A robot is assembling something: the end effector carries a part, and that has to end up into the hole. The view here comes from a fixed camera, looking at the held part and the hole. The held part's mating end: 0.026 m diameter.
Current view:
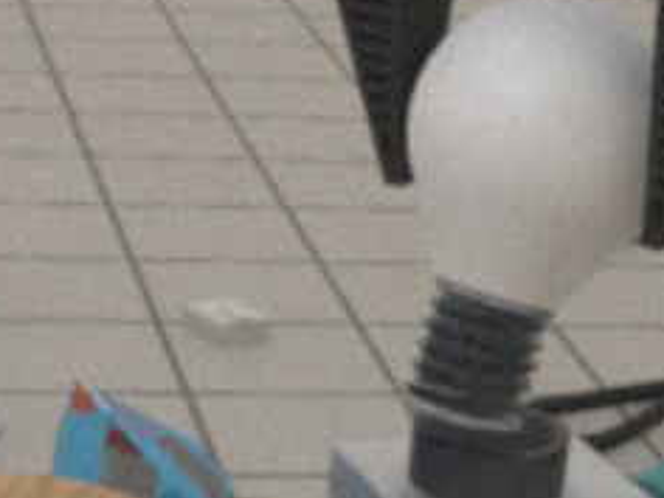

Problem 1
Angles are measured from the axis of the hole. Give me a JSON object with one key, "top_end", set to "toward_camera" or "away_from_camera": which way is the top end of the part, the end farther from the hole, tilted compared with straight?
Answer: {"top_end": "away_from_camera"}

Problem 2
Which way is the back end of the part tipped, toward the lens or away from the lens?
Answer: Away from the lens

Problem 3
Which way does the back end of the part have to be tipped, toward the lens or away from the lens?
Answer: Toward the lens

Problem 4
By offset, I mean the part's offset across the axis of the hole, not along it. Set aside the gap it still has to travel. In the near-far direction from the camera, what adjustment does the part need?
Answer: Move it farther from the camera.

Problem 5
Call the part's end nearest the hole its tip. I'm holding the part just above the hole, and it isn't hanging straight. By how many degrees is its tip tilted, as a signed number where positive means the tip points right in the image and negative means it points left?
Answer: -11°

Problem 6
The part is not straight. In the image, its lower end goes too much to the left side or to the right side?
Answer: left

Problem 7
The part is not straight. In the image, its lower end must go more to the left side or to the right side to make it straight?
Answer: right

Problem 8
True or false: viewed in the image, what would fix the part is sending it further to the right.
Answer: True
